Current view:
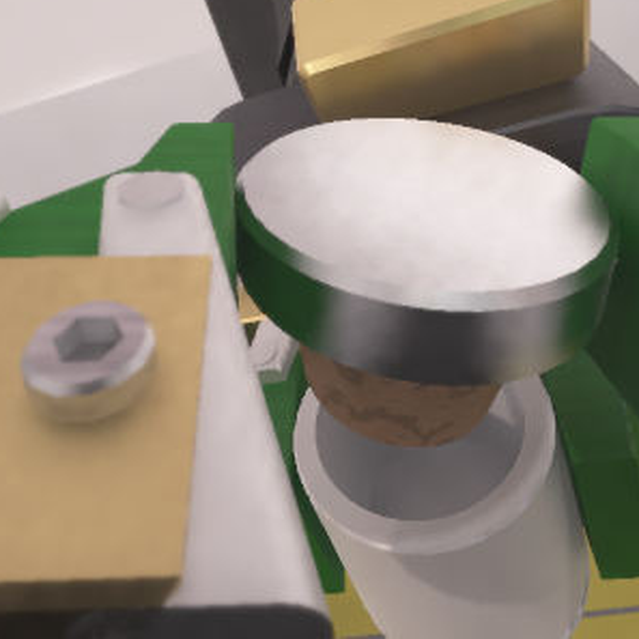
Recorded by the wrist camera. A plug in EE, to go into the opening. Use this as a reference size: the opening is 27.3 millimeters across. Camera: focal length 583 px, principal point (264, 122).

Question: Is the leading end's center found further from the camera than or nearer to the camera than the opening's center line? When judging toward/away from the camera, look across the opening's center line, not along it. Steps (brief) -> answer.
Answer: Leading end at (395, 366), opening at (413, 413)
Gap along the axis ≈ 12.2 mm
Pushed straight in, it lands at (421, 436)
Its miss has a component of 24.6 px nearer to the camera
Scale that way ≈ 6.98 px/mm
Offset = 24.6 / 6.98 = 3.5 mm
Answer: nearer
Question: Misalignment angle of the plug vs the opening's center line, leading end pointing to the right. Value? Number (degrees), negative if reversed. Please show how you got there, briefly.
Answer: Leading end at (395, 366)
20 mm back along its center line: (410, 220)
If it were straight, that would be at (343, 231)
The difference has a component of 66.5 px to the right
At about 9.53 px/mm, that's 66.5 / 9.53 = 7.0 mm
Its rear end leans asin(7.0 / 20) = 20° that way, so its leading end points to the left
Answer: -20
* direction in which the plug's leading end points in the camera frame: [0.00, 0.93, 0.38]
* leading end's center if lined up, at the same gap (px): (387, 345)
